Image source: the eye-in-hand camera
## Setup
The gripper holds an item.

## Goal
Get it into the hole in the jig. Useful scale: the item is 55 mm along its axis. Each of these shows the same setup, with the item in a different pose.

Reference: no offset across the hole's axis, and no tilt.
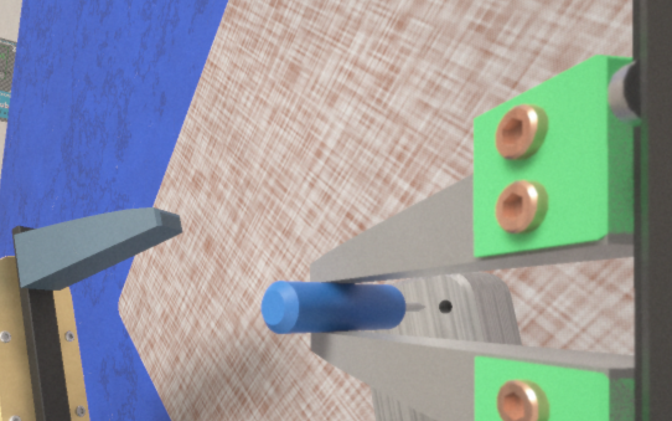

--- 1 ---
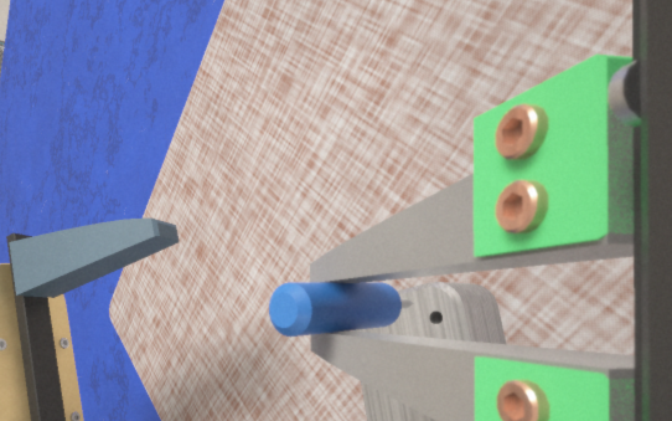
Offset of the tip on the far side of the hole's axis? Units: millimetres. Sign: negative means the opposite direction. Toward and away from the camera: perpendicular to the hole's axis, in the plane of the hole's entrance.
0

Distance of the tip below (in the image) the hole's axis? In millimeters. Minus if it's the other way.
-4

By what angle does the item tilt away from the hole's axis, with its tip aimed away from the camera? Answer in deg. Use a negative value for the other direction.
5
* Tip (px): (413, 303)

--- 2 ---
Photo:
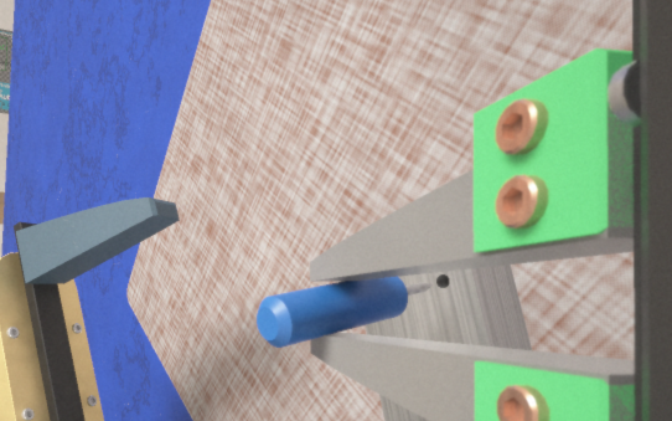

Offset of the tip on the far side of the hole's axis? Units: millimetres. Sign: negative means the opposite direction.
-3

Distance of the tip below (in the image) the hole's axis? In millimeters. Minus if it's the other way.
1

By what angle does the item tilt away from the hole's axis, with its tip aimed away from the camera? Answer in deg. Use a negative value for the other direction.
-3
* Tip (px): (432, 284)
